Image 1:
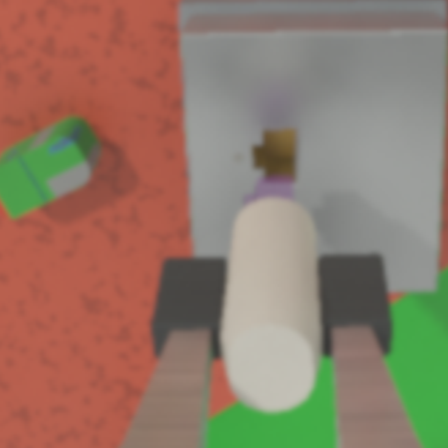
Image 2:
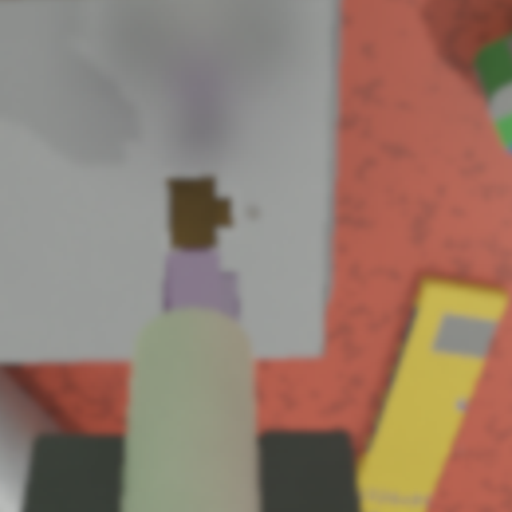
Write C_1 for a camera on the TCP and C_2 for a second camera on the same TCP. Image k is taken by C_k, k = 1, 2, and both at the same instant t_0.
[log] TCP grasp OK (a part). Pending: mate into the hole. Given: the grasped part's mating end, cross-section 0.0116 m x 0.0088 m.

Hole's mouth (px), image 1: (279, 156)
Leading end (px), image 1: (275, 205)
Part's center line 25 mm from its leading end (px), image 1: (273, 269)
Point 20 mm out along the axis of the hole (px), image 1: (278, 196)
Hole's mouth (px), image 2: (192, 213)
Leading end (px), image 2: (194, 288)
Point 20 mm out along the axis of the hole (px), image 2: (190, 298)
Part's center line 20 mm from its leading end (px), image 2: (192, 391)
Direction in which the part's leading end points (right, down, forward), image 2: [-0.04, -0.57, 0.82]
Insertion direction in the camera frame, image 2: [-0.04, -0.57, 0.82]
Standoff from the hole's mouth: 20 mm
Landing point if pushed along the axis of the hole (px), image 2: (195, 202)
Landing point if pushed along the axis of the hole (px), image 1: (277, 164)
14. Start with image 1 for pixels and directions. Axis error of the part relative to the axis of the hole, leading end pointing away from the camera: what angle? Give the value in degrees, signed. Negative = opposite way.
0
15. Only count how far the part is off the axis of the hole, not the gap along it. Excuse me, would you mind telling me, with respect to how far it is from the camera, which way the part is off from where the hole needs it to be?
Too far from the camera
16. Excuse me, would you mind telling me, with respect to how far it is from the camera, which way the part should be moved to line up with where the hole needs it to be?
Nearer the camera
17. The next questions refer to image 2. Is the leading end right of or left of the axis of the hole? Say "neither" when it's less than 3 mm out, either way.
neither
